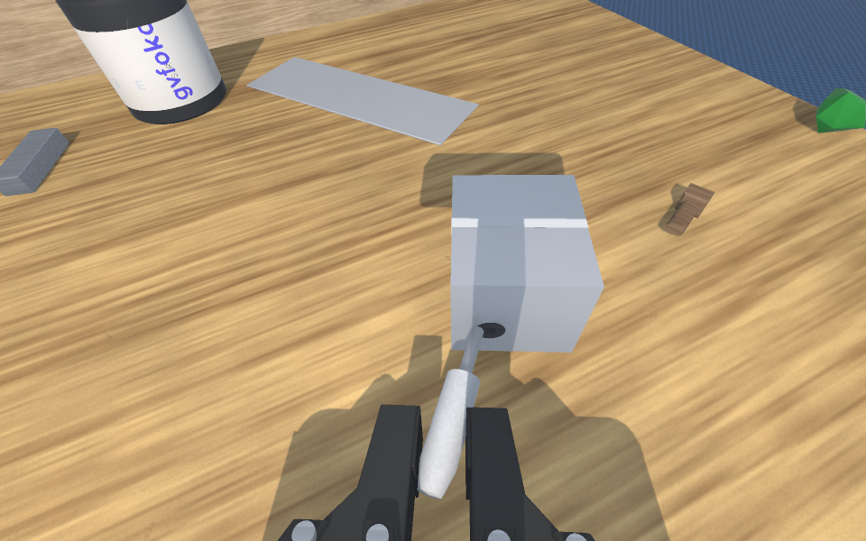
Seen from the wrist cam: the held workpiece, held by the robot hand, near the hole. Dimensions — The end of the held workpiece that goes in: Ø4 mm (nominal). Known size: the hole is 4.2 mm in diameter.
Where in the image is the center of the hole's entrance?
(489, 330)
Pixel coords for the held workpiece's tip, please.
(478, 328)
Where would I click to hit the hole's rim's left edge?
(483, 330)
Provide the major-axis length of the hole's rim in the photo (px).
13 px
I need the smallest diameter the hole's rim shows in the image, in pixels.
6 px
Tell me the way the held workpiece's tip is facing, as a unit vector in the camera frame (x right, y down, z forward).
[0.31, -0.74, 0.60]
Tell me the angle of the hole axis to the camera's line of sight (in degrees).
60°
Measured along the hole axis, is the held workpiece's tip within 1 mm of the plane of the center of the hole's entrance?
Yes
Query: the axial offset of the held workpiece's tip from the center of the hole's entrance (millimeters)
0.5 mm
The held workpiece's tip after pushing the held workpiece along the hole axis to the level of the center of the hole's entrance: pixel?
(478, 327)
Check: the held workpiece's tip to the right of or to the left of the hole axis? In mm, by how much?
Left, 3.8 mm
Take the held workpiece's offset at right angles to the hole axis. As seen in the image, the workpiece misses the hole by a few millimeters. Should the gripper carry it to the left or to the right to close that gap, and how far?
To the right, 3.8 mm
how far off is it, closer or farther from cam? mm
closer, 2.4 mm
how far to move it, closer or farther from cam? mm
farther, 2.4 mm
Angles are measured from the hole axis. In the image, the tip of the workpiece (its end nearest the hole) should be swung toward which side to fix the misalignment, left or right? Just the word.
left
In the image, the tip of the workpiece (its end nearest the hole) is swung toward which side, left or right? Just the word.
right
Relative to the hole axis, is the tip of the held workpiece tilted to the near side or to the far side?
Far side
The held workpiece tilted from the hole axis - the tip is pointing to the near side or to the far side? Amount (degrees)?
Far side, 2°
